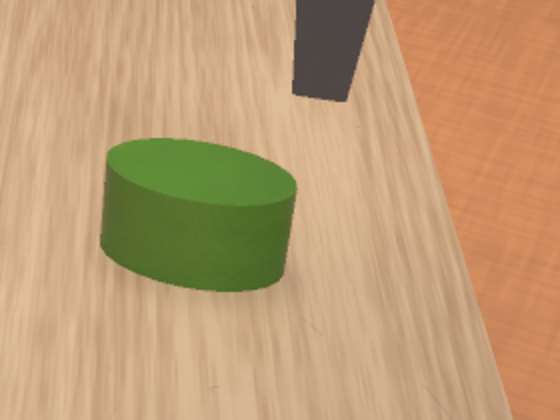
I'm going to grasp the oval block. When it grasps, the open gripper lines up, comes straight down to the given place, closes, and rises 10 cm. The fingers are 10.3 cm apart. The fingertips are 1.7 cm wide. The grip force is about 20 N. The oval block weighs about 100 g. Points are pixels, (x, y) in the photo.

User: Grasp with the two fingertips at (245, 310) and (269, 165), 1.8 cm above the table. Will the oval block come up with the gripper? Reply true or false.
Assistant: true
